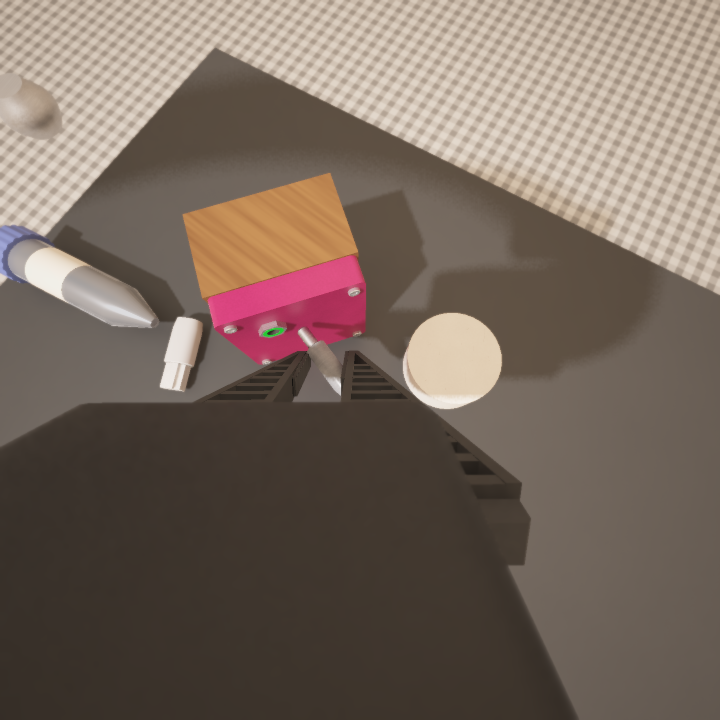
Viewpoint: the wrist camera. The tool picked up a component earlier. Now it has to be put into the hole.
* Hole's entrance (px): (273, 332)
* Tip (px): (301, 329)
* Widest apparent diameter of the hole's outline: 13 px
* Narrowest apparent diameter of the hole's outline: 5 px
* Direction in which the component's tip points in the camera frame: [-0.60, -0.77, 0.21]
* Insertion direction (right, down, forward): [-0.31, -0.92, 0.23]
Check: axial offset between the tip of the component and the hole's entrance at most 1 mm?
Yes
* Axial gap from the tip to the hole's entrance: 1 mm
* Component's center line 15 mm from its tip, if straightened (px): (310, 358)
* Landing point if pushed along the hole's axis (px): (301, 327)
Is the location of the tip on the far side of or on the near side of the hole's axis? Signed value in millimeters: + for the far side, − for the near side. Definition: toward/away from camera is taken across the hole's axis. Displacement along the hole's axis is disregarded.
+3
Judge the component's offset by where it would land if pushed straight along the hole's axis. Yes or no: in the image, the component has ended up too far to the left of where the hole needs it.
No
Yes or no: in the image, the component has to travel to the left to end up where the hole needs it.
Yes
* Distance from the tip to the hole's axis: 13 mm
